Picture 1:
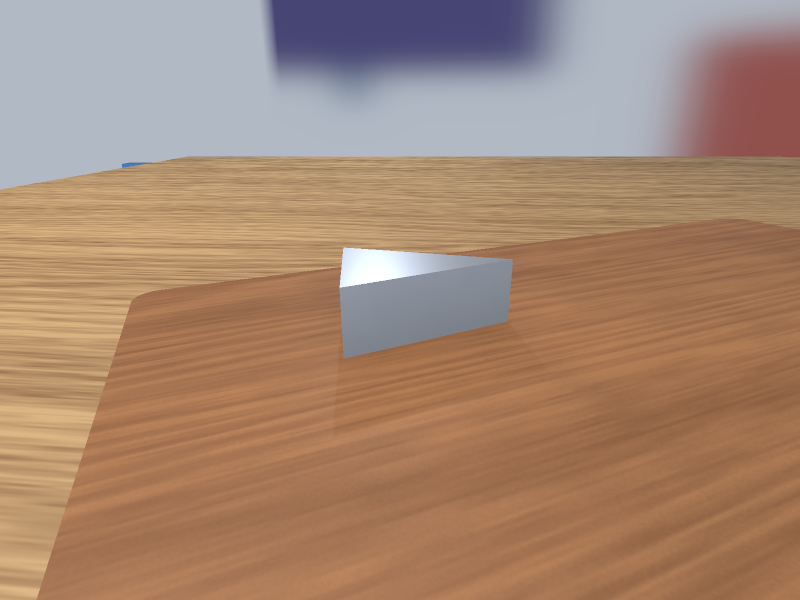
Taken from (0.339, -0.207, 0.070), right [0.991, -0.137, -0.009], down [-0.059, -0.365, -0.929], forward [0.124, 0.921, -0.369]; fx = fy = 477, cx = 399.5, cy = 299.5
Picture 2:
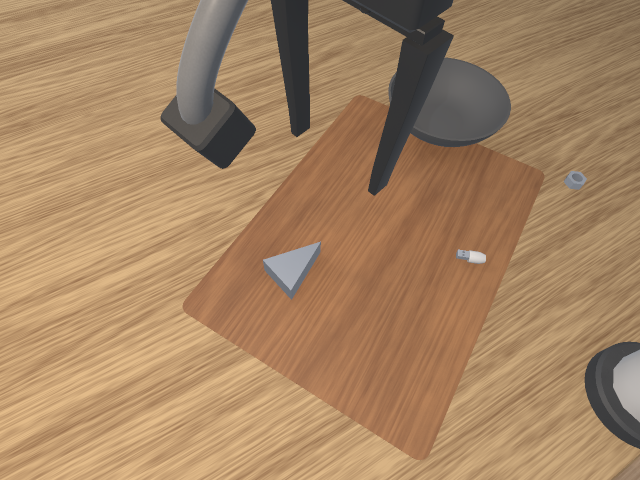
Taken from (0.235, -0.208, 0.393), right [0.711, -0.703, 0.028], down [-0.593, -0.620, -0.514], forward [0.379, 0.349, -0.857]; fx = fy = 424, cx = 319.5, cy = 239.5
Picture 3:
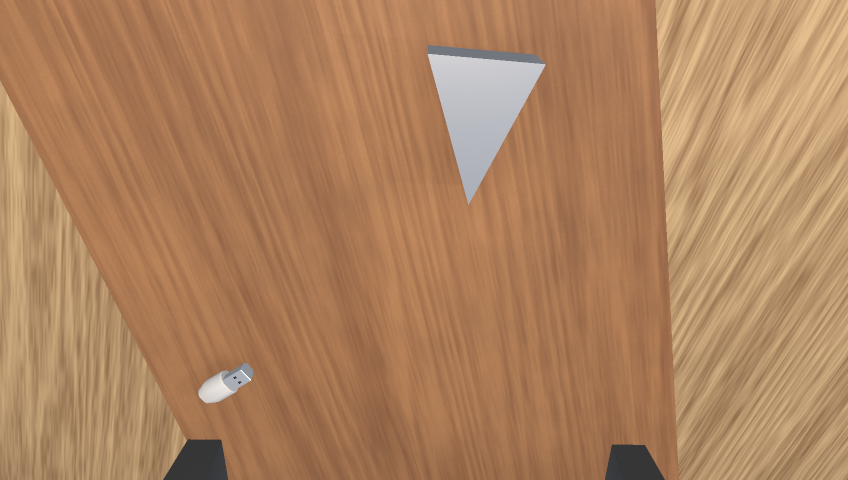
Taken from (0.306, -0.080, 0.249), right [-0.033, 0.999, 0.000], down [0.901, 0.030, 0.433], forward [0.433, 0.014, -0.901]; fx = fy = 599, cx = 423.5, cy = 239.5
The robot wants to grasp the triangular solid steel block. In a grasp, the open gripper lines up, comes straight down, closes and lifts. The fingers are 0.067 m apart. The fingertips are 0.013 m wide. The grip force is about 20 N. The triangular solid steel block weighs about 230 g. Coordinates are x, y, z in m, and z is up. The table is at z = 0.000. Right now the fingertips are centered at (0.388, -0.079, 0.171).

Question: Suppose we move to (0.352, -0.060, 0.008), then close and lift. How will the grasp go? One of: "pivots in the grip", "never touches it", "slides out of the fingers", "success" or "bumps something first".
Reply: success
